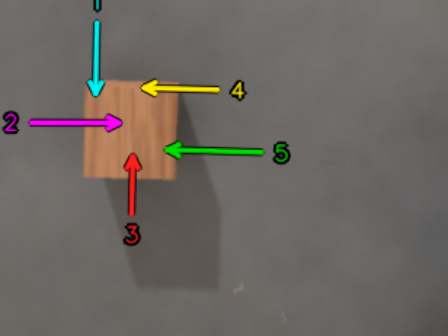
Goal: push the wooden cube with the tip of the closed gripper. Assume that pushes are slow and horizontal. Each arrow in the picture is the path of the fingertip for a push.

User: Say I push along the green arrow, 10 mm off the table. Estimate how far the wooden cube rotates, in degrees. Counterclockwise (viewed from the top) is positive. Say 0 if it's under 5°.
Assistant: -16
